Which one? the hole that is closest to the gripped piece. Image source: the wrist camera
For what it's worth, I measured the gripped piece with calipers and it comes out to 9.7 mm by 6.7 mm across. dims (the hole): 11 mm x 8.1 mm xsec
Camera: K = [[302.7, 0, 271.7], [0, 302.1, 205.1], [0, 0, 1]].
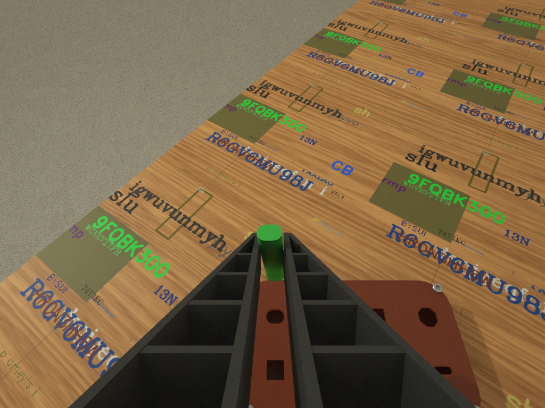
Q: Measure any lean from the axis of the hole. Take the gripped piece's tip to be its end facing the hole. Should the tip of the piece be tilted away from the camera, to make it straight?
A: No
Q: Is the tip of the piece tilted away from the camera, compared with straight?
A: Yes
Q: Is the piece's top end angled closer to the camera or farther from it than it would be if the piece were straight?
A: It's angled closer to the camera.
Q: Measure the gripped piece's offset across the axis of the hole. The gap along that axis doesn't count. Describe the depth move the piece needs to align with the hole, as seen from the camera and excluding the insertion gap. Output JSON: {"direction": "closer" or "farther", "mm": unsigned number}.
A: {"direction": "closer", "mm": 9}
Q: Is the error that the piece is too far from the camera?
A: Yes
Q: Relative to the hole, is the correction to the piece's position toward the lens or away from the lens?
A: Toward the lens
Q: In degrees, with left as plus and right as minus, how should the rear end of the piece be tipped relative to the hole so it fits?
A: -3°
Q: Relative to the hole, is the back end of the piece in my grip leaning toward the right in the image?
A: No
